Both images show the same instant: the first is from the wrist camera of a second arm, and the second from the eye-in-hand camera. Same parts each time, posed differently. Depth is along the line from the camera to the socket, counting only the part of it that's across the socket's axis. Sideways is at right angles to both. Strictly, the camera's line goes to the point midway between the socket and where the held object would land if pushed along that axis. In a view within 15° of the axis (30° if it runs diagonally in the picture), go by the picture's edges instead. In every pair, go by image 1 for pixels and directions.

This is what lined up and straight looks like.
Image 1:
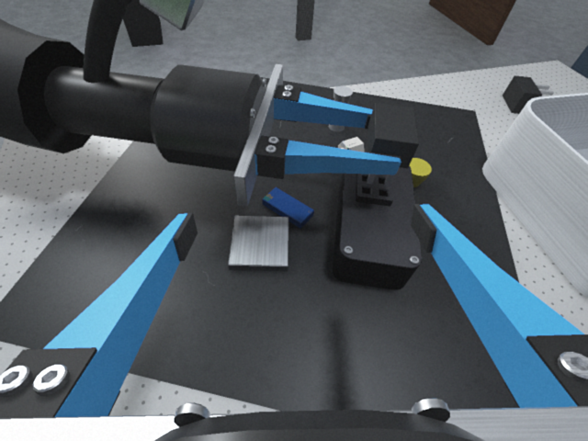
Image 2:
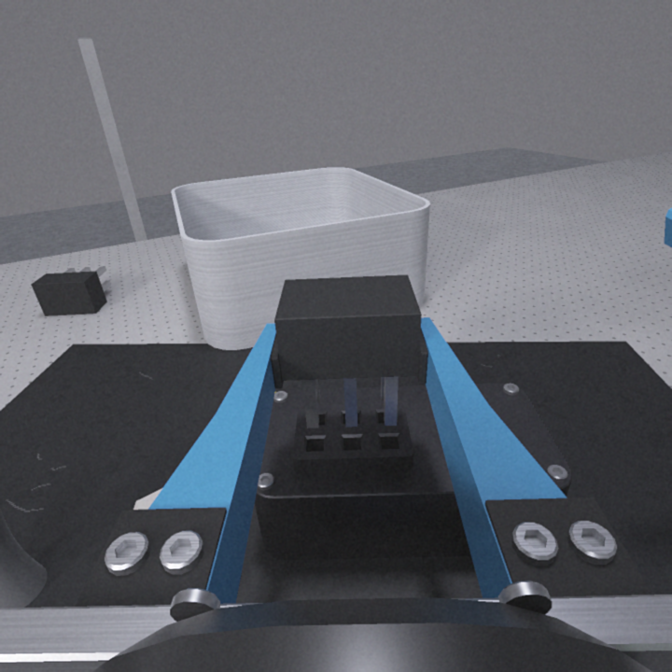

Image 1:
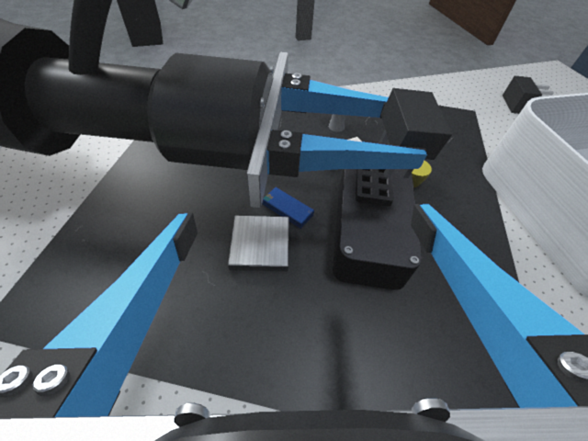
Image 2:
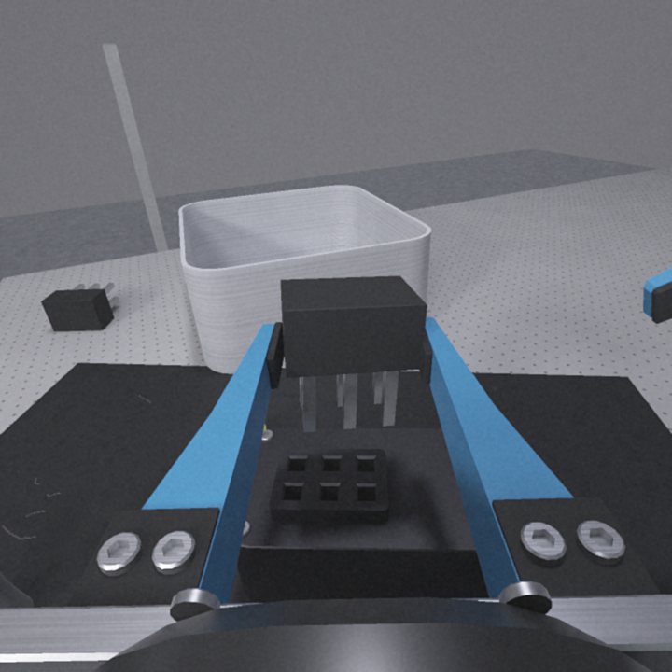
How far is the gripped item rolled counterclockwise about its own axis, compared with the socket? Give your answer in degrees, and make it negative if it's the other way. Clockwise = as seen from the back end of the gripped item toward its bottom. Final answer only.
+11.3
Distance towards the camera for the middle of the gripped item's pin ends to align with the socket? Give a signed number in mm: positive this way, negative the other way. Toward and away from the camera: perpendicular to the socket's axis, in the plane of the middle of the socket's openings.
-4.2
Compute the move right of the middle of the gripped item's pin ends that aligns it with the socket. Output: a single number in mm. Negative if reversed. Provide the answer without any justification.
-6.5
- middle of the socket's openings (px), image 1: (375, 179)
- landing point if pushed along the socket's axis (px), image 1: (382, 186)

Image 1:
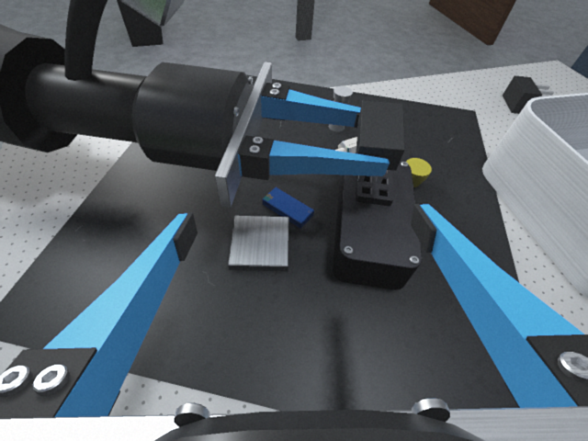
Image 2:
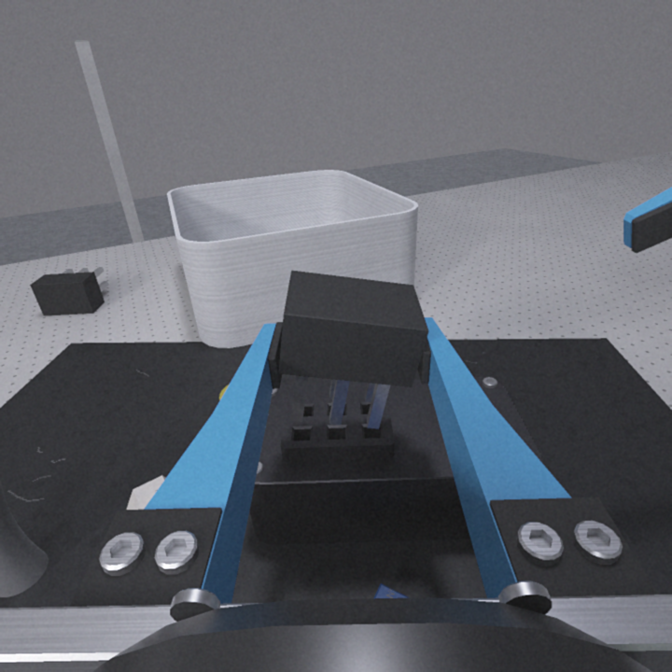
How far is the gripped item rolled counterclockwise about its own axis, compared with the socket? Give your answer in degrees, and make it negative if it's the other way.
+0.5
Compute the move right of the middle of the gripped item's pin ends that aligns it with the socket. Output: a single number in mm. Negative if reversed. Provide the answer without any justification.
+6.4
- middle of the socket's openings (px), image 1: (375, 179)
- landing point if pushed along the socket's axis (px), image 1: (366, 178)

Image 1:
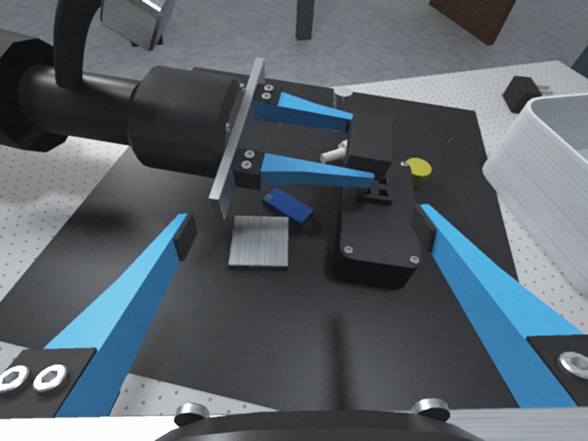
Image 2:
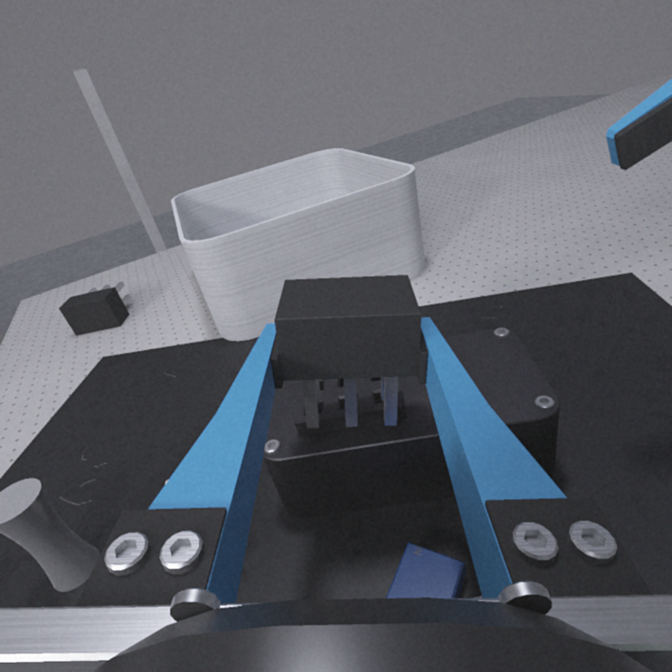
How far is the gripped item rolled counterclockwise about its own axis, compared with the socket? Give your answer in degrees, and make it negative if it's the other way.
-0.4
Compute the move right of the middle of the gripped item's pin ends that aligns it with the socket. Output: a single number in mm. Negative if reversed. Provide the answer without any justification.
+13.5
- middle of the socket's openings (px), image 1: (375, 179)
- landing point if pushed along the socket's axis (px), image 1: (355, 178)
